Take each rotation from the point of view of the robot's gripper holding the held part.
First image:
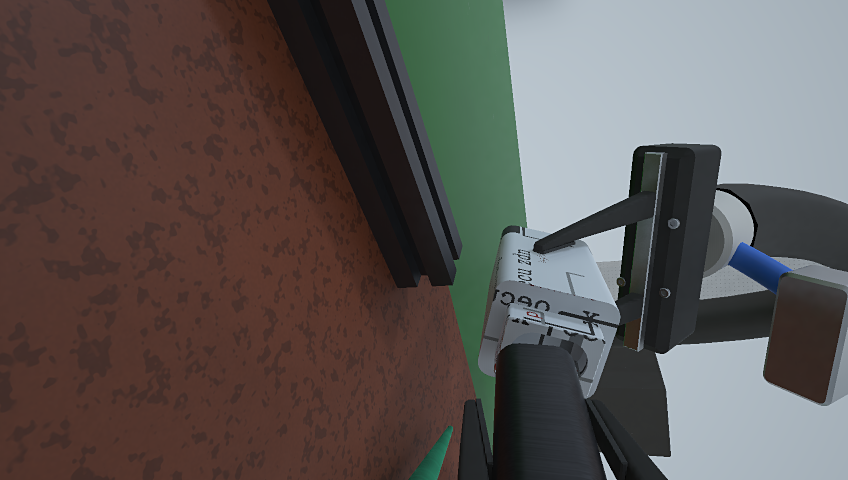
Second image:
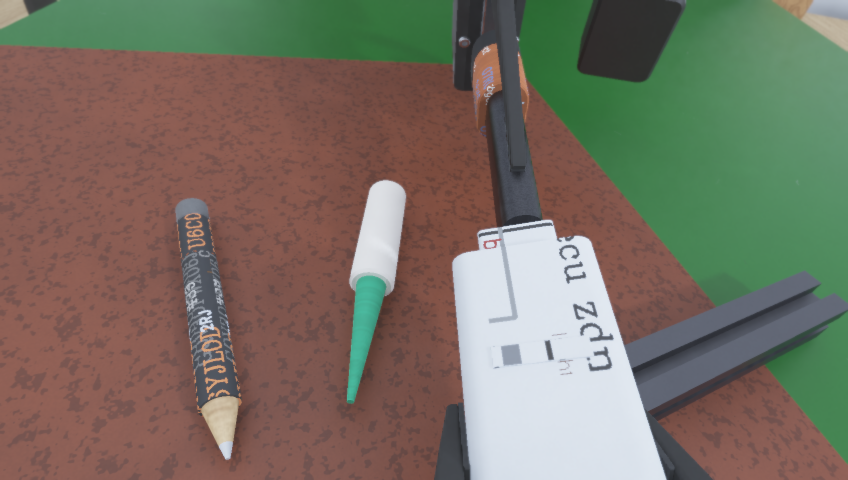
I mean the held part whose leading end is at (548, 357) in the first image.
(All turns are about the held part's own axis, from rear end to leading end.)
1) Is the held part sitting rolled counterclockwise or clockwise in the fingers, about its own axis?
counterclockwise
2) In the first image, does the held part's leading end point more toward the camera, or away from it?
toward
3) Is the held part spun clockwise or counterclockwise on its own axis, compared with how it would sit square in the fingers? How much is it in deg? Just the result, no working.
counterclockwise, 11 degrees
